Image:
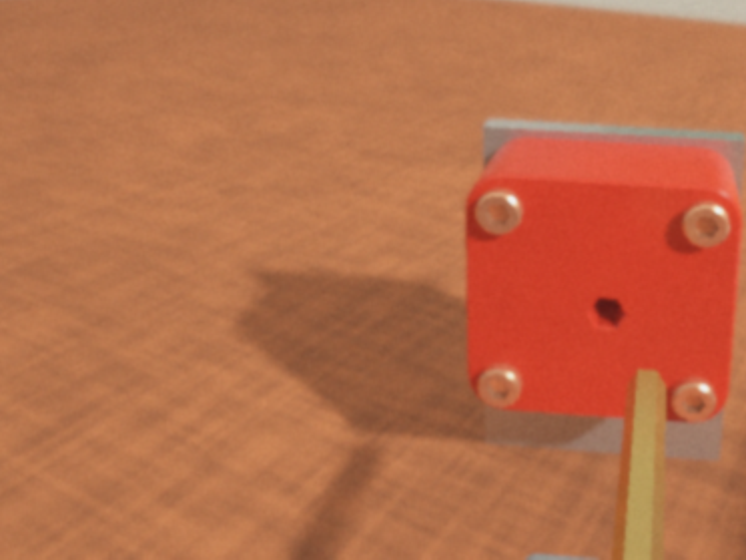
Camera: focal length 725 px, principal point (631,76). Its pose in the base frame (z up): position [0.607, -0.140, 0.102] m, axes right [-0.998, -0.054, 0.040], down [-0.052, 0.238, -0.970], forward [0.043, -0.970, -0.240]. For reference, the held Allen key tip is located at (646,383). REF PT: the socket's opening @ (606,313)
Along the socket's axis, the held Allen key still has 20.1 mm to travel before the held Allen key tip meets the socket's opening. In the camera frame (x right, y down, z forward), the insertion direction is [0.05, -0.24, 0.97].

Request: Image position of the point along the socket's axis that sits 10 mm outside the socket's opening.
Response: (600,353)
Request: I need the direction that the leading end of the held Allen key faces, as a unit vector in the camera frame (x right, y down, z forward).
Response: [0.05, -0.24, 0.97]
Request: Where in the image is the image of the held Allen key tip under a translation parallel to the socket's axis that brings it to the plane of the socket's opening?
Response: (651,297)
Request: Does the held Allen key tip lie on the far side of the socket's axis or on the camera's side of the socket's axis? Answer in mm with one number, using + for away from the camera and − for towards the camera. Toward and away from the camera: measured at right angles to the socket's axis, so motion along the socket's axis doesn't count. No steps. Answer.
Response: -3.7
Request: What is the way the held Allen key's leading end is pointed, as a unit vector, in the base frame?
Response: [0.00, -1.00, 0.00]
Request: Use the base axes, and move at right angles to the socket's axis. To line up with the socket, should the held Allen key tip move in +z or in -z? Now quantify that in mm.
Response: -z, 3.3 mm
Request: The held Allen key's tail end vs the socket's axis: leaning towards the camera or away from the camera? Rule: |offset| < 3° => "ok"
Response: ok
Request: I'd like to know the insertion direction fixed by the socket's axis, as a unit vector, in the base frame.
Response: [0.00, -1.00, 0.00]
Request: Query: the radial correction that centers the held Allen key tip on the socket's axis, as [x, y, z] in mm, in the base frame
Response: [6.7, 0.0, -3.3]
